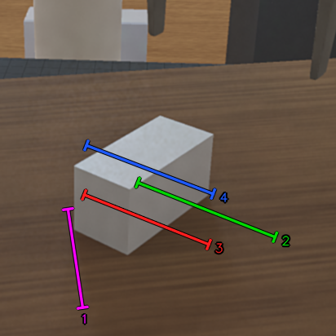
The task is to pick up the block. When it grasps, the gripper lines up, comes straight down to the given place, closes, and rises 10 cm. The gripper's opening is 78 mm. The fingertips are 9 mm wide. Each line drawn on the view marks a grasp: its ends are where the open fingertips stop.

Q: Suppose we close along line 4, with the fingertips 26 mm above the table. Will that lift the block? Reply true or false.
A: true
